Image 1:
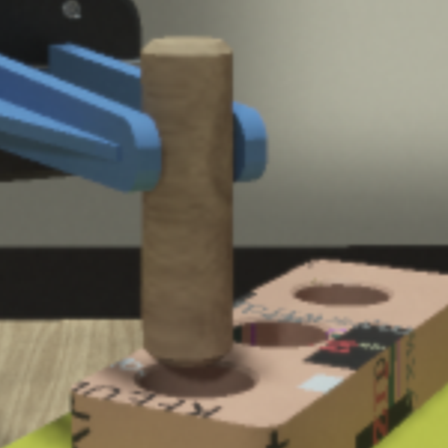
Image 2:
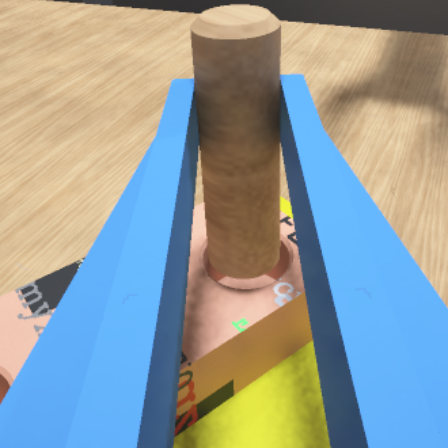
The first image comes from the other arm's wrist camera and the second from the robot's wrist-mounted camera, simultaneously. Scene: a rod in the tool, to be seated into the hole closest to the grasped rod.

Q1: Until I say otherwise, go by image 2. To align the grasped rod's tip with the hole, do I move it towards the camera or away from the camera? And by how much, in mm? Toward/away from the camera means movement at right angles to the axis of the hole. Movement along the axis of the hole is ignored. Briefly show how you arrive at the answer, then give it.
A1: Image 2: tip at [244, 259], hole at [245, 253]
Image 1: tip at [187, 356], hole at [196, 378]
Let g be the gap along the axis, d the offset away from image 2's camera, and s the offset to the right in image 2
s ≈ -0.5 mm
In image 2 it looks -1.3 mm out along the axis: 0.74 g + 0.67 d = -1.3
In image 1 it looks 4.3 mm out along the axis: 0.95 g - 0.28 d - 0.13 s = 4.3
Solving: g = 2.9 mm, d = -5.2 mm
So: away, 5.2 mm
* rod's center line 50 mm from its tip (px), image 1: [187, 104]
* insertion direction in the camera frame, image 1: [0.00, 0.99, 0.15]
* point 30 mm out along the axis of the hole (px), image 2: [242, 155]
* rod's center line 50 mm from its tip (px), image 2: [237, 72]
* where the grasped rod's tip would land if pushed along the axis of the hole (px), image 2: [244, 267]
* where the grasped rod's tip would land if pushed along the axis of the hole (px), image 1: [187, 370]
